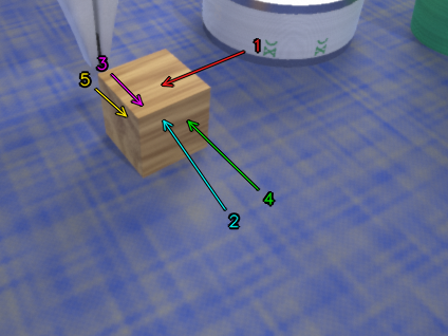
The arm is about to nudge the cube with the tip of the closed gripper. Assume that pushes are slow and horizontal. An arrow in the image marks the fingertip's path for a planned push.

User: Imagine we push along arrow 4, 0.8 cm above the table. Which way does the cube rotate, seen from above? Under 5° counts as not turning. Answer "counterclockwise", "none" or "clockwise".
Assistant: counterclockwise
